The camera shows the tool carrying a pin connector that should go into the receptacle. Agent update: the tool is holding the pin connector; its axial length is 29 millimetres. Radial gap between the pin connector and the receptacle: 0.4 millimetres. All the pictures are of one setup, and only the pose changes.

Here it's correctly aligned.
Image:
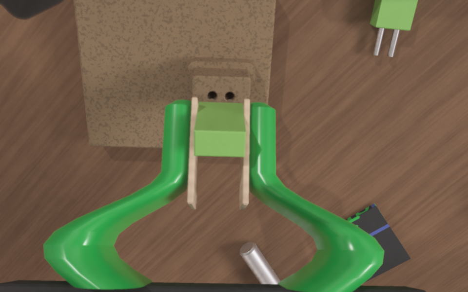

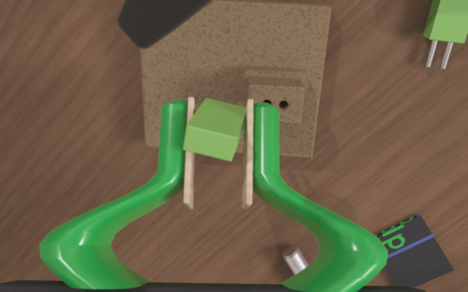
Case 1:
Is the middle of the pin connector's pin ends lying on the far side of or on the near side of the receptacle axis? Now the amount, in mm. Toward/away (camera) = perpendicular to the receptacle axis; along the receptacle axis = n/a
near side, 3.3 mm

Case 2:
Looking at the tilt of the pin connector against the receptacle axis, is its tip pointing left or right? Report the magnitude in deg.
right, 6 deg

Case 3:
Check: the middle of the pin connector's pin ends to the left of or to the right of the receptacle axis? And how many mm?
left, 12.8 mm

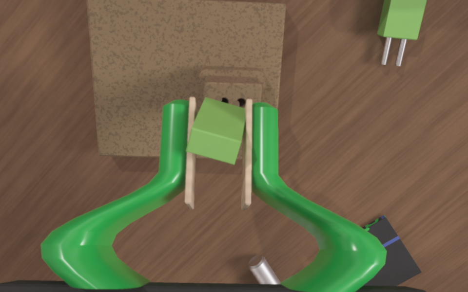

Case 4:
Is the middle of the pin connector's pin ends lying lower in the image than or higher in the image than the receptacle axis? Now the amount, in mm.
higher, 1.9 mm

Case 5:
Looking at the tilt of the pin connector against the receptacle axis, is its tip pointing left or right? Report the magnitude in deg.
right, 7 deg

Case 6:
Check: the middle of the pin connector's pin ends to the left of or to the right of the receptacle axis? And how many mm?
left, 1.5 mm

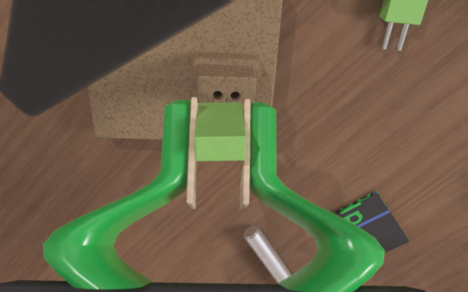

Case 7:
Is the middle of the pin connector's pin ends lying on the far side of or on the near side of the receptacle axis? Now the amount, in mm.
near side, 0.8 mm

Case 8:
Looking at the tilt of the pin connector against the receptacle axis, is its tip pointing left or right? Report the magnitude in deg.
left, 1 deg

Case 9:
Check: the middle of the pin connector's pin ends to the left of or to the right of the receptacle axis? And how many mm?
left, 1.8 mm

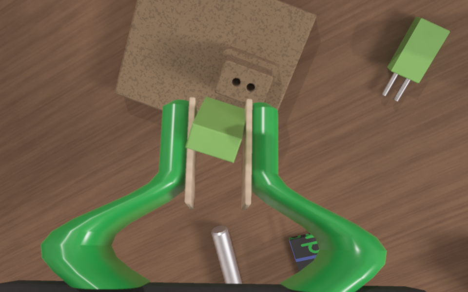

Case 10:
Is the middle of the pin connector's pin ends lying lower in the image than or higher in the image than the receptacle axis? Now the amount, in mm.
higher, 0.5 mm

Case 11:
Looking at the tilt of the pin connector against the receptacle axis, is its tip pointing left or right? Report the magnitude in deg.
0 deg

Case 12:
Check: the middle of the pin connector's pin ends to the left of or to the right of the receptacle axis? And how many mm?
left, 2.9 mm

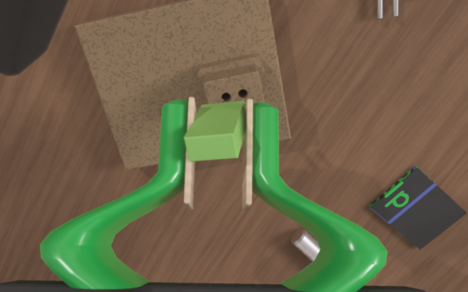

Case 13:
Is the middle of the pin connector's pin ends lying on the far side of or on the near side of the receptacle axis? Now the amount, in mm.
near side, 1.2 mm

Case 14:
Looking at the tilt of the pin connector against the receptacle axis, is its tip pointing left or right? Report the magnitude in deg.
right, 9 deg

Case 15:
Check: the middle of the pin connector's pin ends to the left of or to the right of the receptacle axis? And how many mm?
left, 1.4 mm

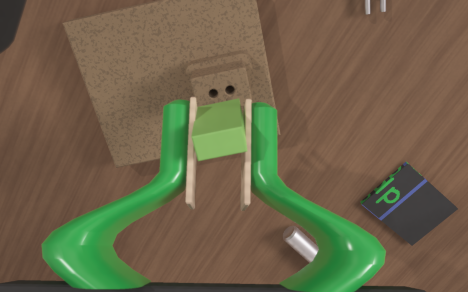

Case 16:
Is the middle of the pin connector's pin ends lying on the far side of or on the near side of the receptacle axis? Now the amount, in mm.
far side, 0.3 mm

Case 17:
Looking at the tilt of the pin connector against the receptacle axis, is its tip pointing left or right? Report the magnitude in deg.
0 deg

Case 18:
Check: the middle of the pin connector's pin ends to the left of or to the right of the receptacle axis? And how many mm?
left, 0.2 mm

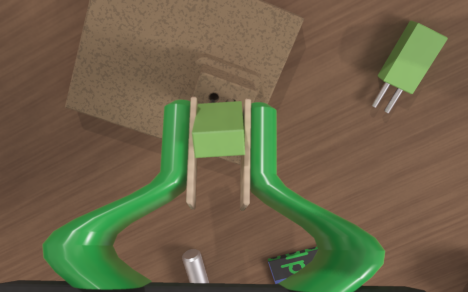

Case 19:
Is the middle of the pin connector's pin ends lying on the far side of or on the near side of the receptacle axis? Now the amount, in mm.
far side, 0.1 mm

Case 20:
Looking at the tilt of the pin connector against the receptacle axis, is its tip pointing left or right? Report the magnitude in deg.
right, 1 deg

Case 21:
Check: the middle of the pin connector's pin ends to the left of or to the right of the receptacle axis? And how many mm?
left, 0.3 mm
